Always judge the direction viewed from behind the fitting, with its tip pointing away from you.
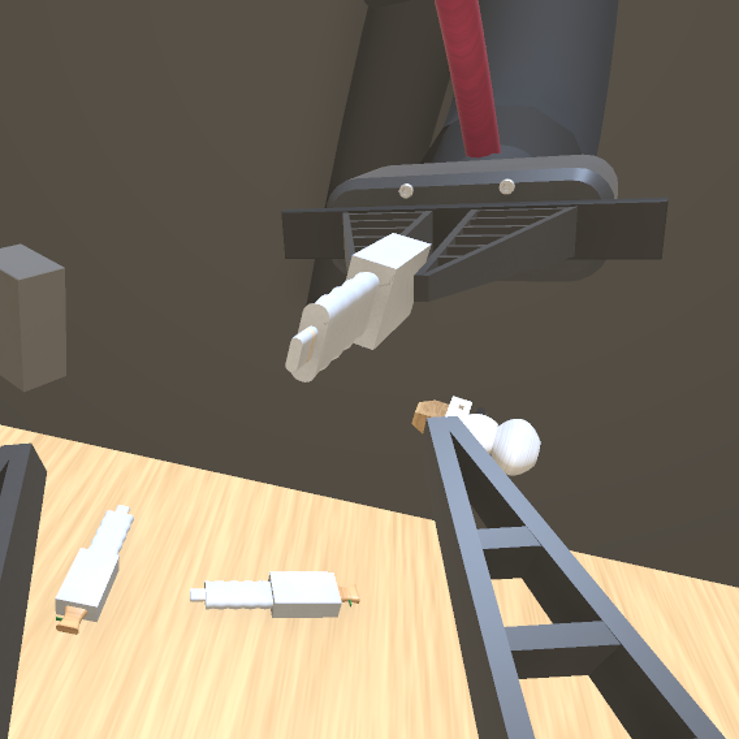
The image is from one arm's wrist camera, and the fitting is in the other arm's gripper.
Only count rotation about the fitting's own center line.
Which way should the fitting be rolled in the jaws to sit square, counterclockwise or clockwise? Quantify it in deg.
clockwise, 17 degrees
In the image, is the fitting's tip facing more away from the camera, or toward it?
toward
